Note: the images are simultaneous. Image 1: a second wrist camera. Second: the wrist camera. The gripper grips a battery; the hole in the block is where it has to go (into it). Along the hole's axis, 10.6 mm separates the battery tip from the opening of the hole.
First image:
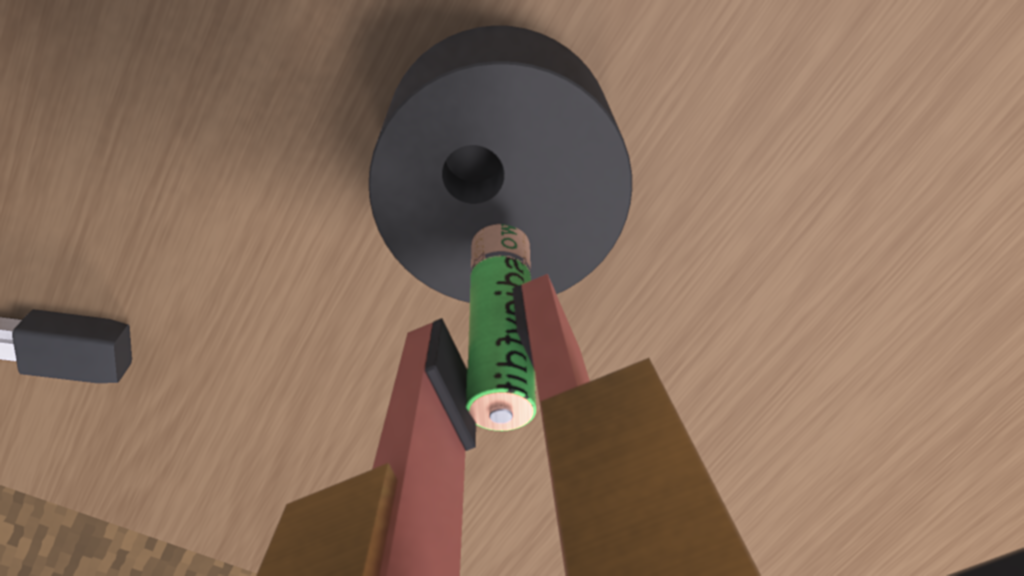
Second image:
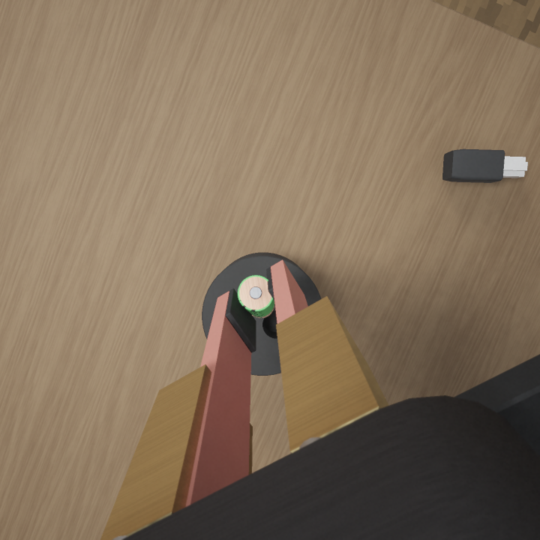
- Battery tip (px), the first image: [500, 245]
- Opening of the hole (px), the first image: [473, 175]
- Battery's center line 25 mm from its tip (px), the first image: [500, 320]
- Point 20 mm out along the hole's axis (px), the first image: [471, 208]
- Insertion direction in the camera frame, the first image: [-0.02, -0.50, 0.86]
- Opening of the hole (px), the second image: [276, 324]
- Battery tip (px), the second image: [260, 304]
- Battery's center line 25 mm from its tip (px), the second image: [258, 299]
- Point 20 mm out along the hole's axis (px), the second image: [277, 334]
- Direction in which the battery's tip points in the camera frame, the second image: [0.02, 0.18, 0.98]
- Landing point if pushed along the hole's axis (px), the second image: [261, 300]
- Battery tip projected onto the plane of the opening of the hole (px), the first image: [500, 226]

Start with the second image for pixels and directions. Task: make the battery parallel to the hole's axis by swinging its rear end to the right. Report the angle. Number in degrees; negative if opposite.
2

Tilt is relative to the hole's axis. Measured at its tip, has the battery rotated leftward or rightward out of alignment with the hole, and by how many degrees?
Rightward, 2°

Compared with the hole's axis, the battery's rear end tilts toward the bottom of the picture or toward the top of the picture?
Up

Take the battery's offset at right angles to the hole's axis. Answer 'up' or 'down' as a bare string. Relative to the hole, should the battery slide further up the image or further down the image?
down

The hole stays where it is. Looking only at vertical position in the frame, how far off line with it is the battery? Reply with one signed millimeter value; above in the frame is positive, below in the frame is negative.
+13 mm

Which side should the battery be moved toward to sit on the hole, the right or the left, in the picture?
right

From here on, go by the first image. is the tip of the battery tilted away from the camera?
no

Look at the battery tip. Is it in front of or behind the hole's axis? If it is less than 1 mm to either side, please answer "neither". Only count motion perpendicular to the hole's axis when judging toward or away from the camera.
Behind
